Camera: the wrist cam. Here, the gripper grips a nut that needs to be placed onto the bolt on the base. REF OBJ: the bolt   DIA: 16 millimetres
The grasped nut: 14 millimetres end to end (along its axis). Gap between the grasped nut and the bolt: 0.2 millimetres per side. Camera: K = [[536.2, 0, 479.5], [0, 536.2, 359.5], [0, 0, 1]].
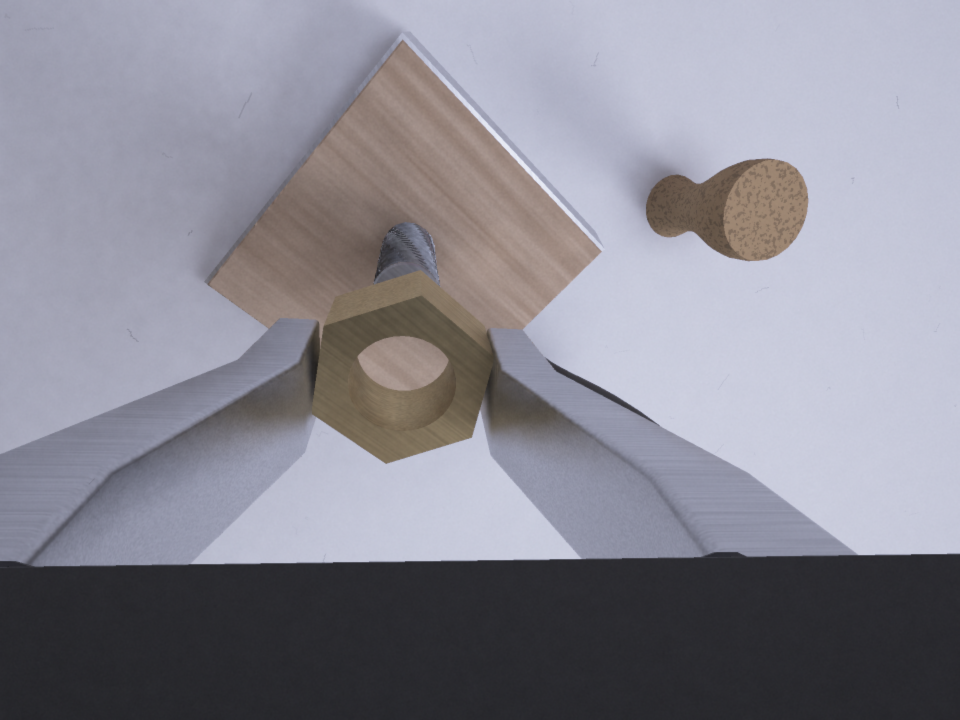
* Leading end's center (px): [404, 349]
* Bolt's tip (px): [406, 295]
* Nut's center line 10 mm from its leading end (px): [403, 375]
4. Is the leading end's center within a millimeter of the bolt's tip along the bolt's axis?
No
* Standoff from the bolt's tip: 30.3 mm
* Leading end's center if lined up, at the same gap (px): [404, 350]
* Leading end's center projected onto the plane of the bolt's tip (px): [406, 295]
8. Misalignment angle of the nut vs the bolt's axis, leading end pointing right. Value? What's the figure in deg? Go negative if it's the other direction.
0
